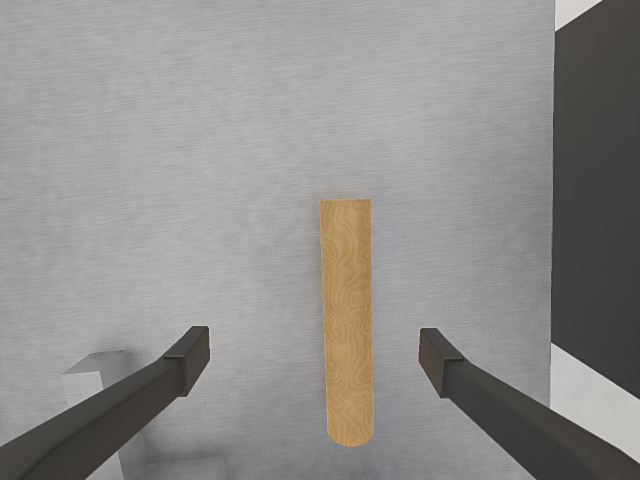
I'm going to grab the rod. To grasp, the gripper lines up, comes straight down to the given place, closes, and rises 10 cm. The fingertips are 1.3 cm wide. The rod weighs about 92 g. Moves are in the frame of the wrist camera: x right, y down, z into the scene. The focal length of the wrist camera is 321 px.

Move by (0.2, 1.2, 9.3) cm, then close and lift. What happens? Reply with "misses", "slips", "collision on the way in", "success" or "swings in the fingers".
success
